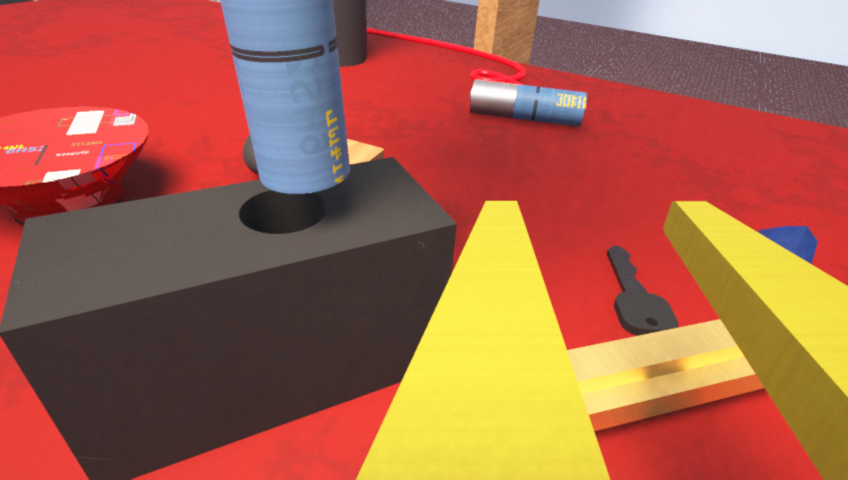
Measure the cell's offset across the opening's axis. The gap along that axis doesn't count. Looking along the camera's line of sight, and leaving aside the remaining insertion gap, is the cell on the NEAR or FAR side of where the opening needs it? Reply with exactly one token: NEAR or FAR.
NEAR

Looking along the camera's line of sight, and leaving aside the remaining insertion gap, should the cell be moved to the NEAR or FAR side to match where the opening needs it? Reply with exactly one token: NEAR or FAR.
FAR

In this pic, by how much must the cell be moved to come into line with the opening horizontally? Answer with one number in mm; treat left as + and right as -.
+6 mm

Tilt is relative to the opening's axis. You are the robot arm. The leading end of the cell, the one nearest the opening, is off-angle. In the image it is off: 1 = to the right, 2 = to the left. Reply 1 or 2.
1
